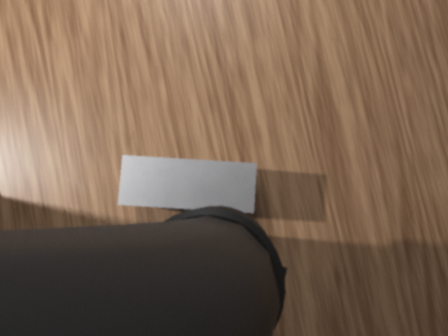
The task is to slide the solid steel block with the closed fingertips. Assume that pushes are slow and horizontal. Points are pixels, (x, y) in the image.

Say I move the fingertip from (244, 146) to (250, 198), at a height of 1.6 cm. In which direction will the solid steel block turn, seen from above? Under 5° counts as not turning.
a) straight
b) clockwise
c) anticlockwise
b
